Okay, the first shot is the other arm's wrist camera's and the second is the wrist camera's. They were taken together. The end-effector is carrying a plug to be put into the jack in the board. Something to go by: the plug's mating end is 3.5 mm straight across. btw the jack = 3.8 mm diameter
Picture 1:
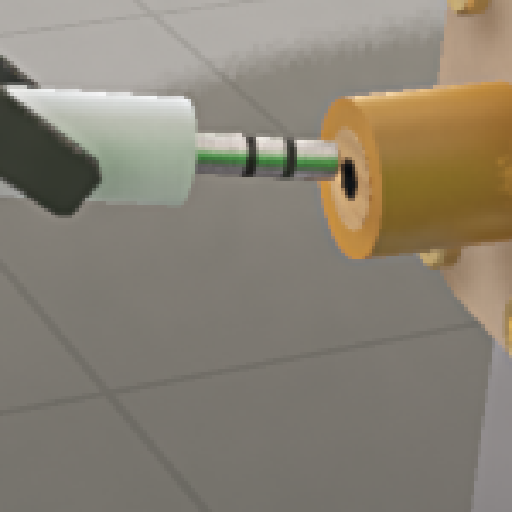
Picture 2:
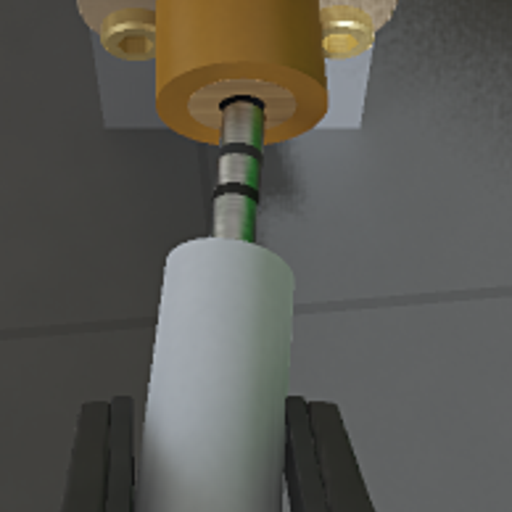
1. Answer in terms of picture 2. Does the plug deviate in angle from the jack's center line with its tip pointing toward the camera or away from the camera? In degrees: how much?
Away, 7°
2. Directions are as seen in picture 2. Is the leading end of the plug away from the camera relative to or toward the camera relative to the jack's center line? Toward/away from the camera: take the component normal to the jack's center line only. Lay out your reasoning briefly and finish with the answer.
Picture 2: tip at (244, 110), jack at (241, 105)
Picture 1: tip at (336, 161), jack at (349, 179)
Let g be the gap along the axis, d the offset away from picture 2's camera, and s the offset to the right in picture 2
s ≈ 0.2 mm
In picture 2 it looks 0.4 mm out along the axis: 0.88 g + 0.48 d = 0.4
In picture 1 it looks -1.6 mm across the axis (down is positive): 0.9 d + 0.43 s = -1.6
Solving: g = 1.5 mm, d = -1.9 mm
So: Toward
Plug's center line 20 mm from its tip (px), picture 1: (114, 148)
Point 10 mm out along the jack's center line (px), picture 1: (242, 191)
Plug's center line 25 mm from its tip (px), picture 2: (214, 429)
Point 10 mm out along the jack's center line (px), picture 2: (247, 223)
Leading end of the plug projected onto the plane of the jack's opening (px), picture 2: (244, 94)
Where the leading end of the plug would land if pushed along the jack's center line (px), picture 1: (352, 160)
